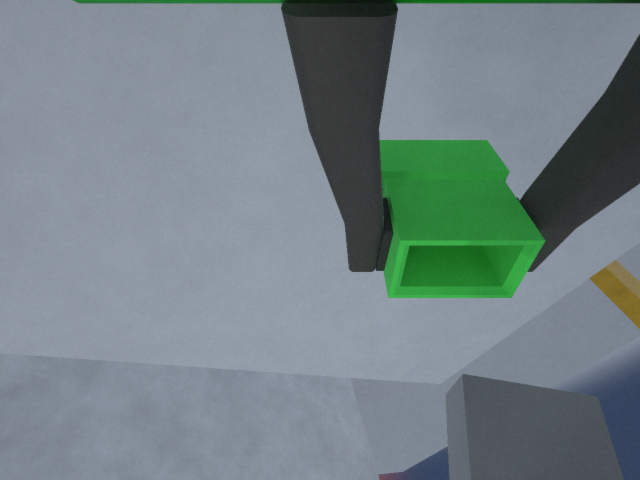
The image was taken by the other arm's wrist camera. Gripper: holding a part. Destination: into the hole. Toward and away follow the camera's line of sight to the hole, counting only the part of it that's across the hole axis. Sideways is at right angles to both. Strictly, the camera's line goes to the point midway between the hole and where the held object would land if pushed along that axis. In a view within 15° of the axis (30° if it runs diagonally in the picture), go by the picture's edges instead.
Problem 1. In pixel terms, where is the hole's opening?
[460, 271]
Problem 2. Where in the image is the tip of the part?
[514, 394]
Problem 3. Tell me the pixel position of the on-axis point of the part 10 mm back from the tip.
[525, 456]
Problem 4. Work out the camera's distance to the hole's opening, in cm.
8.7 cm
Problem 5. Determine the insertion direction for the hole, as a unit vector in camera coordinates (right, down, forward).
[0.00, -0.68, 0.73]
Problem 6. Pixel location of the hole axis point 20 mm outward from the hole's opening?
[491, 352]
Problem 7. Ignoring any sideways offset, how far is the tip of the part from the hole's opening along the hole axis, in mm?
25 mm
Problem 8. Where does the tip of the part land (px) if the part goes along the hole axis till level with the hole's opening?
[472, 287]
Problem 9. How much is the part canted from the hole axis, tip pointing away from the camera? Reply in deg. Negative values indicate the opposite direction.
-1
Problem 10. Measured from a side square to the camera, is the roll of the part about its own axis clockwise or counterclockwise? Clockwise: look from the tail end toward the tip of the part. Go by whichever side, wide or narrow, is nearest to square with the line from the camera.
Clockwise
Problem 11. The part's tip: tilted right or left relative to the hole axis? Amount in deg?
12 deg right
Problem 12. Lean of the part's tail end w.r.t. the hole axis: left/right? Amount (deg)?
12 deg left
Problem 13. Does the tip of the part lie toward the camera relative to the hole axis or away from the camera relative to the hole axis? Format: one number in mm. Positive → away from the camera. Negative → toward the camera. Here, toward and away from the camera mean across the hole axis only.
7
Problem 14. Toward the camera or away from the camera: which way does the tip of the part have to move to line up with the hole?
Toward
